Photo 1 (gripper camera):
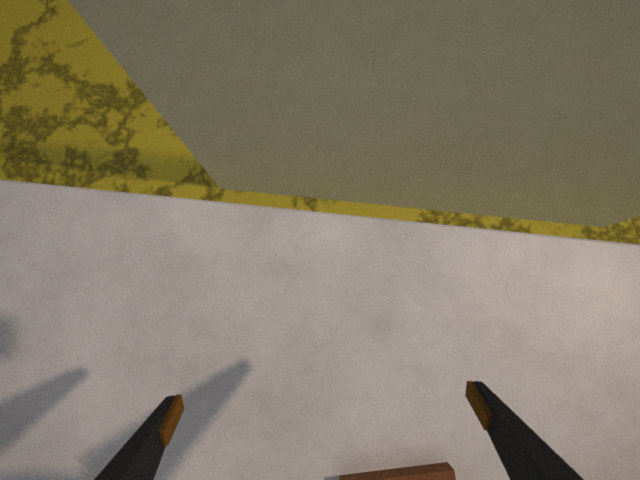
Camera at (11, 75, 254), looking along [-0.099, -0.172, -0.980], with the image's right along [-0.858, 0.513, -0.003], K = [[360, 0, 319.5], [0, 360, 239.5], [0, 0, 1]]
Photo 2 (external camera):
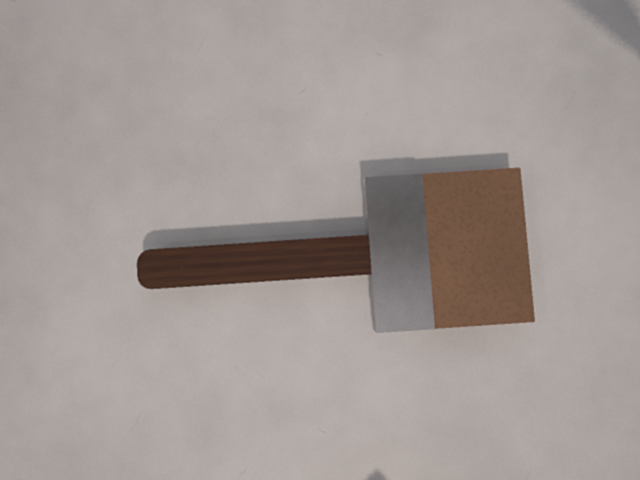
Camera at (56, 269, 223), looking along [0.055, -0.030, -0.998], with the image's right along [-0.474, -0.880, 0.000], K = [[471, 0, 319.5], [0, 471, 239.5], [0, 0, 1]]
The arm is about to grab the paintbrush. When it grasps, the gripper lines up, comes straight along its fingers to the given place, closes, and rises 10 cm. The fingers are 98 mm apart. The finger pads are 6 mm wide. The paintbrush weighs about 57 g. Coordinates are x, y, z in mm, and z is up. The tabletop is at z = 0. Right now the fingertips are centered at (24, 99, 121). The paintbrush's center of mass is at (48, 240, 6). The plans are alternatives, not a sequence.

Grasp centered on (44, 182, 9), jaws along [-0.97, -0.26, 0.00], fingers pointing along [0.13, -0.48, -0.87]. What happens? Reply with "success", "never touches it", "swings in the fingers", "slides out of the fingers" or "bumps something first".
slides out of the fingers

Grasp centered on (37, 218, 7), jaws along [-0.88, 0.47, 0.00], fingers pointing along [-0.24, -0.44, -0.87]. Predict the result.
It's held firmly, and lifts cleanly.

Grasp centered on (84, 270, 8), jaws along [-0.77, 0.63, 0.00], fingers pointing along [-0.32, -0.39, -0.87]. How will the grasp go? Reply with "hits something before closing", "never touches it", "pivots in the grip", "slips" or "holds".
holds

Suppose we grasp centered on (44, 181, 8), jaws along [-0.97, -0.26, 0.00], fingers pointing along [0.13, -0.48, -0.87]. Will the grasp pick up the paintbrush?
No

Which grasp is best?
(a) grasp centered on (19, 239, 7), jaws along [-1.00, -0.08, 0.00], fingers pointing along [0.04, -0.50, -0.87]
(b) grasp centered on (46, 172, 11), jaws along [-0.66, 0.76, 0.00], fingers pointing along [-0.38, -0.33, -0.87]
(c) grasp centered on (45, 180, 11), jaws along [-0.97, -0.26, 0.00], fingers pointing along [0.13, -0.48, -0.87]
(a)

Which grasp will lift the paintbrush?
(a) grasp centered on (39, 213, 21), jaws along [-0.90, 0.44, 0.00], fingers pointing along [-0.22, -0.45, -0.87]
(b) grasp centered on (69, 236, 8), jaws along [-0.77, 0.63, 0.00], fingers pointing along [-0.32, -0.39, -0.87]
(b)

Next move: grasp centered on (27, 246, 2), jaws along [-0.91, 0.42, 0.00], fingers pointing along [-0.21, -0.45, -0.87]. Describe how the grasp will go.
A finger hits the paintbrush on the way in.

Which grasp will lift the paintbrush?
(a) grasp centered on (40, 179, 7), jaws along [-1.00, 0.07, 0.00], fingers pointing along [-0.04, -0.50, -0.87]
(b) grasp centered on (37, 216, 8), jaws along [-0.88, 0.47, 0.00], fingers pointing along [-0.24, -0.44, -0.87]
(b)
